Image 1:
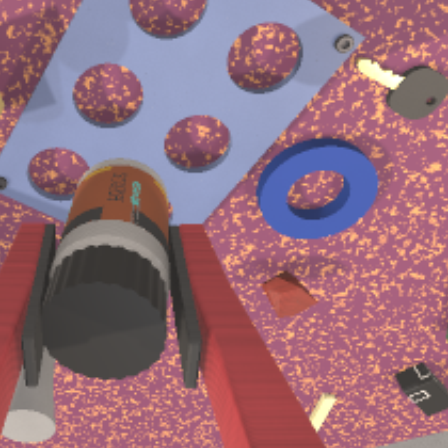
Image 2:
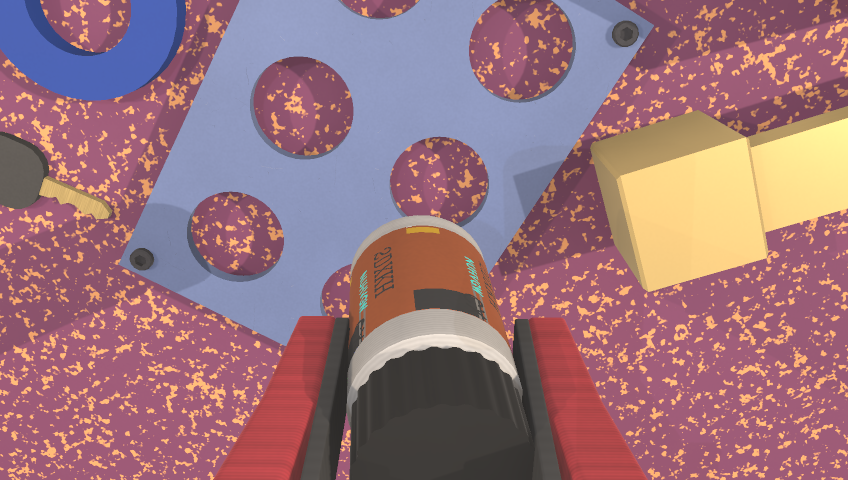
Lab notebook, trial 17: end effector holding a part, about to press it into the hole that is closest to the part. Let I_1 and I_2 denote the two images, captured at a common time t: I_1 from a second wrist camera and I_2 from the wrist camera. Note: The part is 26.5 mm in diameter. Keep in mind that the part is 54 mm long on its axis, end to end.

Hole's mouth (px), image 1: x=108, y=97
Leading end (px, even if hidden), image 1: x=122, y=196
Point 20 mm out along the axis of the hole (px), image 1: x=107, y=120
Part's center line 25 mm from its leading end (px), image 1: x=114, y=246
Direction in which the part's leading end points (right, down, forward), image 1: [0.10, -0.44, 0.89]
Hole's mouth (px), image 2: x=439, y=185
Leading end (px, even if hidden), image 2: x=417, y=270
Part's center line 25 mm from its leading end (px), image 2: x=427, y=345
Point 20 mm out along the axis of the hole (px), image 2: x=440, y=208
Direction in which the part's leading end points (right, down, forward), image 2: [-0.07, -0.47, 0.88]
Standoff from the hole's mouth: 64 mm
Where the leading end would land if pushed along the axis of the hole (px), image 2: x=420, y=178
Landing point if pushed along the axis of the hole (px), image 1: x=121, y=101
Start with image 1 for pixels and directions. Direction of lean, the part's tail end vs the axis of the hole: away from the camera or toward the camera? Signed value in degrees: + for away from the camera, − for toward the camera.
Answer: -6.6
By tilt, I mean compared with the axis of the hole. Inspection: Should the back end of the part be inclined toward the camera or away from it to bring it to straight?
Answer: The back end should be inclined 6.6° away from the camera.
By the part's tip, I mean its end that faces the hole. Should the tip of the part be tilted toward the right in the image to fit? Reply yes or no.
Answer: no
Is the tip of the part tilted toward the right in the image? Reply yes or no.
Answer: yes
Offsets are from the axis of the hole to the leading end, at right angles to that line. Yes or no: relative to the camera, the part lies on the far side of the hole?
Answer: Yes
